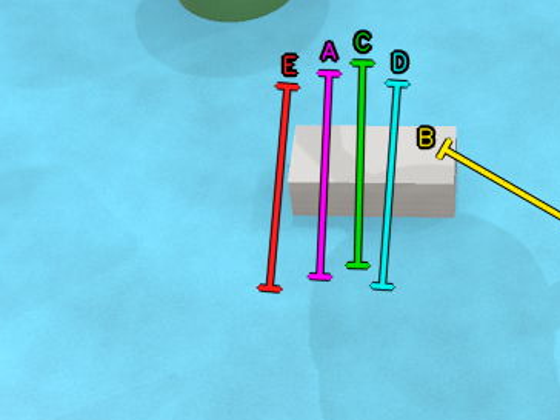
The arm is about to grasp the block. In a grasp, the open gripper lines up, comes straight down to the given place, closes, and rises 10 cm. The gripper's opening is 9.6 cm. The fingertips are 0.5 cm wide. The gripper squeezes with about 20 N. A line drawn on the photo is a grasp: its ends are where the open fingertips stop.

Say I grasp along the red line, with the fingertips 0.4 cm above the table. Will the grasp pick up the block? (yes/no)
no
